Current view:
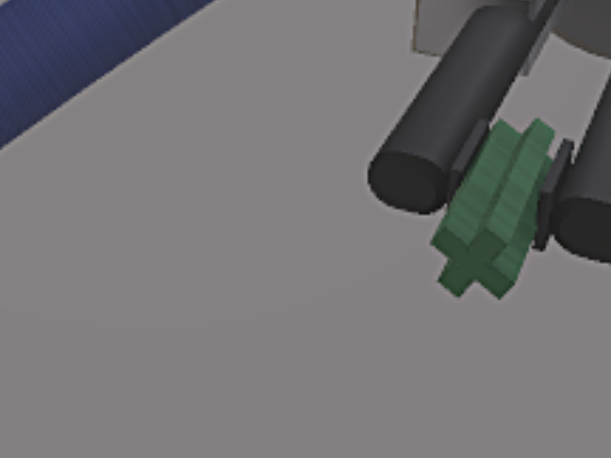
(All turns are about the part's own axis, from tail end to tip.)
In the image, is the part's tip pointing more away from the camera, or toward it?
Toward

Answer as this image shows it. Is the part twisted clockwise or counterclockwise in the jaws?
Clockwise

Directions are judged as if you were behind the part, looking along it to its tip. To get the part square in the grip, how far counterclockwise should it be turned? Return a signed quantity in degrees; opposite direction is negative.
-29.7

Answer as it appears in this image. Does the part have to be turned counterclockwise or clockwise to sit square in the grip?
Counterclockwise
